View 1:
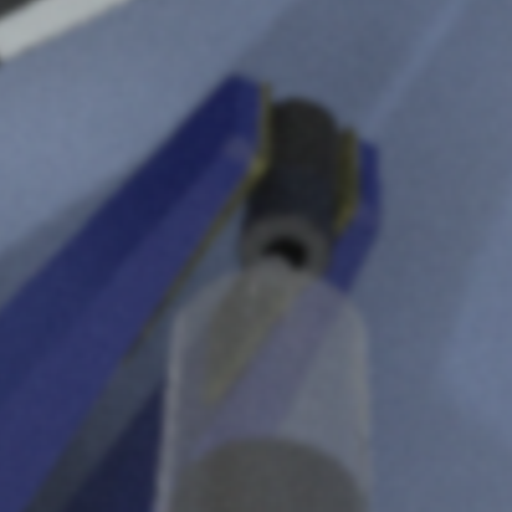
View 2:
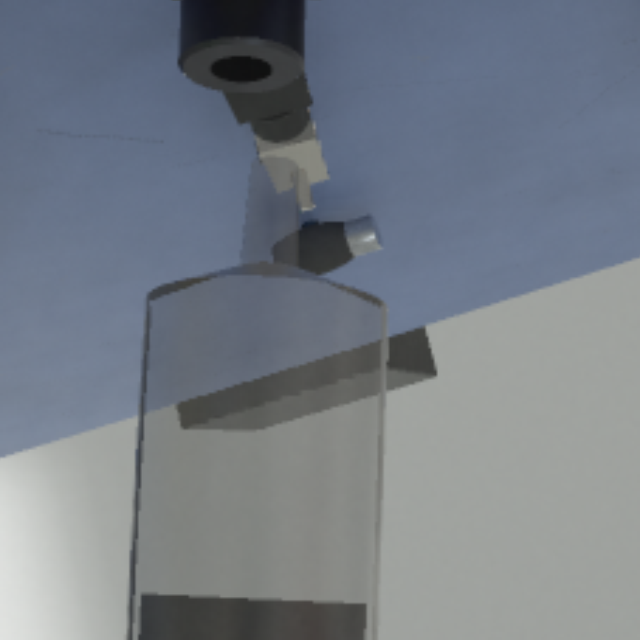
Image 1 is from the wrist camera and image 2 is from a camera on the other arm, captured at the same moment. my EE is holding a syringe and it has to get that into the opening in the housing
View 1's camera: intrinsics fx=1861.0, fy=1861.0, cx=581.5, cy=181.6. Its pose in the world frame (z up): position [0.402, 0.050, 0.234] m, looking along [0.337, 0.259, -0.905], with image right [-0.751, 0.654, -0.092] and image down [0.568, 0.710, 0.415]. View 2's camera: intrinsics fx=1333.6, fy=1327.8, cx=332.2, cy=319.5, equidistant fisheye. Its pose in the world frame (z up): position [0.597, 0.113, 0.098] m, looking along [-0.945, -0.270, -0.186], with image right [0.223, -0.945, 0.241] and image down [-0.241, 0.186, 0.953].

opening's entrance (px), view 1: (285, 255)
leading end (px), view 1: (271, 270)
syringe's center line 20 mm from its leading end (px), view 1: (268, 397)
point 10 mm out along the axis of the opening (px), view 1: (279, 313)
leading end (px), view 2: (274, 163)
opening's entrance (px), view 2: (241, 69)
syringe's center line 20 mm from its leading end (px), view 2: (262, 408)
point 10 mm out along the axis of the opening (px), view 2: (238, 184)
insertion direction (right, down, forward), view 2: [0.00, -0.97, 0.25]
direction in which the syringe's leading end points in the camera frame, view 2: [0.04, -0.97, 0.22]
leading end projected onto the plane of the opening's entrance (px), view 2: (275, 82)
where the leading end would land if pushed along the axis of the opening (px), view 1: (276, 228)
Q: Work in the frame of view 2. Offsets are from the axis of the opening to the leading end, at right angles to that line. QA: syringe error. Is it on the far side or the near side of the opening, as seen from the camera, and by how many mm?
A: Far side, 2 mm
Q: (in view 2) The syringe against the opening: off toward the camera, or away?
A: away
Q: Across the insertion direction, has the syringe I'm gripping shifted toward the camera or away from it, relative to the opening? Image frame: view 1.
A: It has shifted toward the camera.
